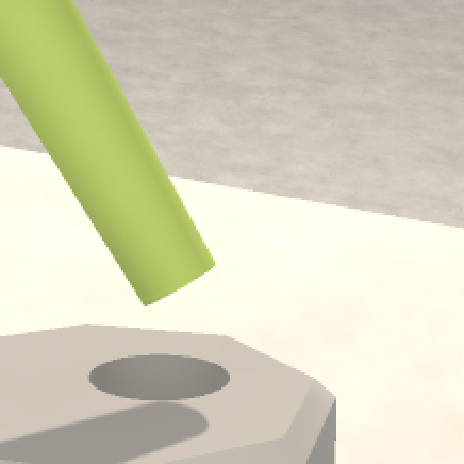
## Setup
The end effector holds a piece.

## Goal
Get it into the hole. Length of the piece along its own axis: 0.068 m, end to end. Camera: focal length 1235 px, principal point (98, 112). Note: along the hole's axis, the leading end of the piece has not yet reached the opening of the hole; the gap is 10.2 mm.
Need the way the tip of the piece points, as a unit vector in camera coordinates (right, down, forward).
[0.50, 0.86, -0.08]

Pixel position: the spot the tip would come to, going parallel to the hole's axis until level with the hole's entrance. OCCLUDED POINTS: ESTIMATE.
(181, 389)

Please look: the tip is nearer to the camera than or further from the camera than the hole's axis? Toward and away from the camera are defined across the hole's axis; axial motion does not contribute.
Nearer

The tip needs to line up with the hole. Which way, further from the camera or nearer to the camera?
Further

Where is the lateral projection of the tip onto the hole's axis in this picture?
(158, 275)

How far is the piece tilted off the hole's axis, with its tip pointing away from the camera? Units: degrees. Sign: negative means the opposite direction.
-10

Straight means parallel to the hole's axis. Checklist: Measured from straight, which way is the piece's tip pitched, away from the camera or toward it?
The tip is pitched 10° toward the camera.

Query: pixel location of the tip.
(180, 285)

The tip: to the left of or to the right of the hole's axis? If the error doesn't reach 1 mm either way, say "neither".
Right

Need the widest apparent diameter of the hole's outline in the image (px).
141 px

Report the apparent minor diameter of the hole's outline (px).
46 px

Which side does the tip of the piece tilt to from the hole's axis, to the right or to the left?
Right

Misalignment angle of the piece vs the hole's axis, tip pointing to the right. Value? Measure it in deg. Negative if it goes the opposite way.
30

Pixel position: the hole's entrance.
(159, 376)

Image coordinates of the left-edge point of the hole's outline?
(88, 376)
